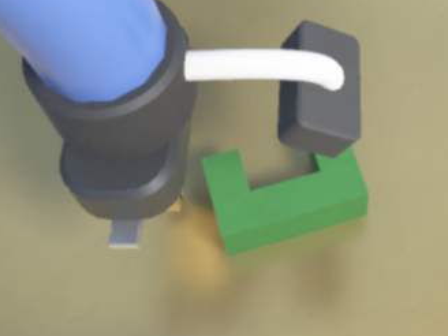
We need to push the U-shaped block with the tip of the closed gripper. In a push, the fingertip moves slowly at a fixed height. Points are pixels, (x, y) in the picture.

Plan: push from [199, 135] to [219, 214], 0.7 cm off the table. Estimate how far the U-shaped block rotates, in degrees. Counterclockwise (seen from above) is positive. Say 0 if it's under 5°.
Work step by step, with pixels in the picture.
In the picture, it goes mostly down.
The center of mass is at [287, 194]. Projected to the push's height, it's at [288, 200].
The push's line passes left of the center of mass.
Pushing down, left of the center of mass, turns it counterclockwise.
Answer: 32
